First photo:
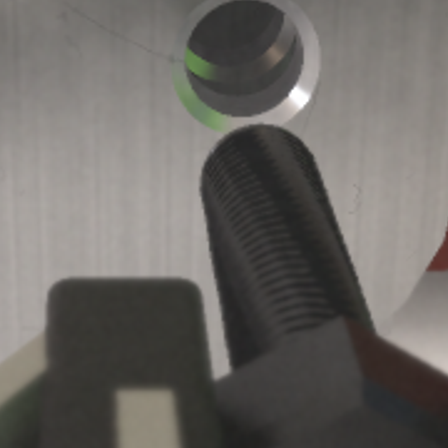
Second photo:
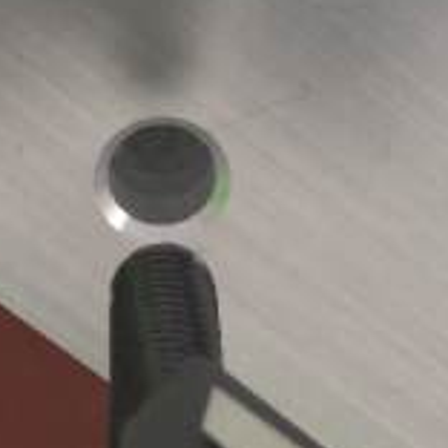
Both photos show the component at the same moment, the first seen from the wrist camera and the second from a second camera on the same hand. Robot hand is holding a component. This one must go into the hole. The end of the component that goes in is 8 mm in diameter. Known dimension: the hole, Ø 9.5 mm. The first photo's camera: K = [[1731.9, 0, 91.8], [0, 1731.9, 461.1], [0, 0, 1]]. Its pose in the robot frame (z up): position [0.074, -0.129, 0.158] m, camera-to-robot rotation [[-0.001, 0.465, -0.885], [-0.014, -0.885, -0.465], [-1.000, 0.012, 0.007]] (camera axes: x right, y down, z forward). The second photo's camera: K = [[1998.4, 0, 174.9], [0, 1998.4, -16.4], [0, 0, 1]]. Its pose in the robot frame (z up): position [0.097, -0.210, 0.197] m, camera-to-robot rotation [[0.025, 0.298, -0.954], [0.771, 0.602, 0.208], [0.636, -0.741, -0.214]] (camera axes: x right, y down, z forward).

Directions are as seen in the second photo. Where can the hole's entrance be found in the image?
(162, 180)

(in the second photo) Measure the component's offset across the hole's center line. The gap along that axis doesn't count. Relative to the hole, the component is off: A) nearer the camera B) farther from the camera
A

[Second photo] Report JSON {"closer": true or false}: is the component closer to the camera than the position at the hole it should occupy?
{"closer": true}

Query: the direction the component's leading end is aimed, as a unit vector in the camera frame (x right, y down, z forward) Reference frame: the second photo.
[-0.03, -0.30, 0.95]

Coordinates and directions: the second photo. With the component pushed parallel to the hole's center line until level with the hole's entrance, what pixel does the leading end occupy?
(157, 163)

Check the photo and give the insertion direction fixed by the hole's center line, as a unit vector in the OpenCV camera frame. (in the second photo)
[-0.03, -0.30, 0.95]

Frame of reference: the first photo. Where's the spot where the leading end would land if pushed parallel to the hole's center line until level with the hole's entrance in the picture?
(232, 80)

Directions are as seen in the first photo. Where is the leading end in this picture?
(258, 178)

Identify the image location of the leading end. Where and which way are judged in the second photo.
(163, 289)

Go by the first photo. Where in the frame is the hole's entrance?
(245, 62)

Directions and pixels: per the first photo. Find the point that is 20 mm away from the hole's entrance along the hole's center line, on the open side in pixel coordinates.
(268, 138)

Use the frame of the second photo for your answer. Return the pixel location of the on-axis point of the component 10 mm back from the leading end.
(165, 353)

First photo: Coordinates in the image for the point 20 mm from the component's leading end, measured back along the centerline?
(287, 291)

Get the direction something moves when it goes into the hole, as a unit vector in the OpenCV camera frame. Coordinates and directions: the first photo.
[0.00, -0.47, 0.89]

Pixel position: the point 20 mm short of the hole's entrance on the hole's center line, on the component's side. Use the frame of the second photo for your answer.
(167, 283)
